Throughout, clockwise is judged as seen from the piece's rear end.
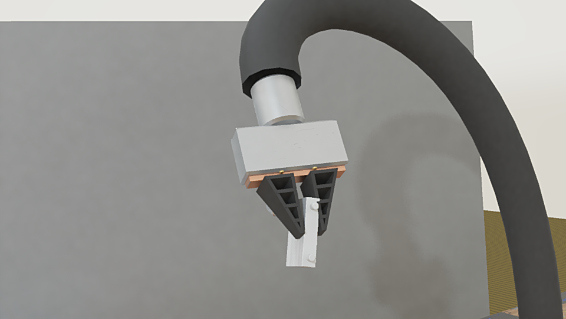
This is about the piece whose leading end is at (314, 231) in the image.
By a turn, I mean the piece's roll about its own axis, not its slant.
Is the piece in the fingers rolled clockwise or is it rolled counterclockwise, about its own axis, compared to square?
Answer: counterclockwise

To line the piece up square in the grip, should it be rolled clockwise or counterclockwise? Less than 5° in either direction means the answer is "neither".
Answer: clockwise

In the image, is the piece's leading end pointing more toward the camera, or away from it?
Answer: toward
